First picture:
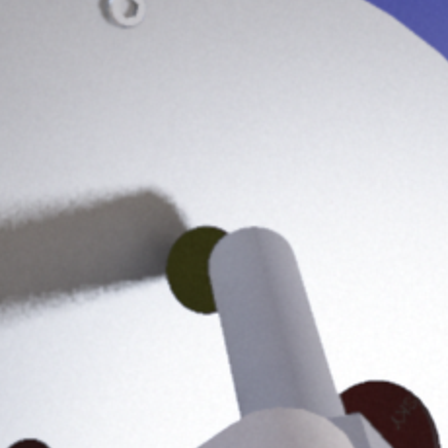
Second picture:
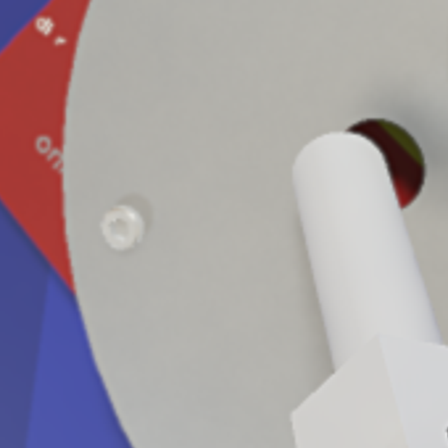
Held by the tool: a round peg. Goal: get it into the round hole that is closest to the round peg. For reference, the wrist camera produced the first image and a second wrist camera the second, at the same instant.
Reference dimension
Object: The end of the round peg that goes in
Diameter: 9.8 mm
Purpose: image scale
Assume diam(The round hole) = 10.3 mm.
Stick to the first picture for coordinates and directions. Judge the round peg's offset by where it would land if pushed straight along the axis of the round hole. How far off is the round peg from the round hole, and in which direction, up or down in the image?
1.2 mm up

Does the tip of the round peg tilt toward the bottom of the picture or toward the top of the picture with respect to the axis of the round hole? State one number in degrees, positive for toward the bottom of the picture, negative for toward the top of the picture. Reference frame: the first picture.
-28

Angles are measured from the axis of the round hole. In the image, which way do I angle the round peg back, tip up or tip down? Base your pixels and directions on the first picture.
Tip down

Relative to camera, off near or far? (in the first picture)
Far

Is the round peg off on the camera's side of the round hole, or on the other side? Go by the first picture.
the other side

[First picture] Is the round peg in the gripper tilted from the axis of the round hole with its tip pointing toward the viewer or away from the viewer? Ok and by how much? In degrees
away, 13°

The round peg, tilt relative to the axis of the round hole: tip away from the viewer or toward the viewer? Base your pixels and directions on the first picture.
away

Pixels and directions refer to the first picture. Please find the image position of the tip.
(252, 265)

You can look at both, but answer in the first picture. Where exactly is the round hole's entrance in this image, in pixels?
(206, 269)

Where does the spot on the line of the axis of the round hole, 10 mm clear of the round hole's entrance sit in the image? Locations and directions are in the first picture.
(242, 275)

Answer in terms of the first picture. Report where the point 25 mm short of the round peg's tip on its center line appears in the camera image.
(285, 392)

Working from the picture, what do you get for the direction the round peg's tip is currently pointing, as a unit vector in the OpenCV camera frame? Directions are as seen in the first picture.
[0.00, -0.28, 0.96]

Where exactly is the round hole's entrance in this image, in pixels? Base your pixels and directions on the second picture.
(378, 165)

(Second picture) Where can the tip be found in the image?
(339, 175)

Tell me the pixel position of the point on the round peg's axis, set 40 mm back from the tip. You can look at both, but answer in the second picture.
(404, 414)

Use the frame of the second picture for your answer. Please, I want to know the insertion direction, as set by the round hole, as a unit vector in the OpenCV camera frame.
[0.44, -0.01, 0.90]

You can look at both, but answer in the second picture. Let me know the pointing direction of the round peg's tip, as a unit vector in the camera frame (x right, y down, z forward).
[0.00, -0.28, 0.96]

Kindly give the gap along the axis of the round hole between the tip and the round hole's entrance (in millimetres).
10.4 mm

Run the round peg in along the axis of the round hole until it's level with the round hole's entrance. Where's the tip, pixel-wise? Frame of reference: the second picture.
(369, 155)

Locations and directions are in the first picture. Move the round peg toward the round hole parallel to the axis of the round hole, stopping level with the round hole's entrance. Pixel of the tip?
(214, 260)
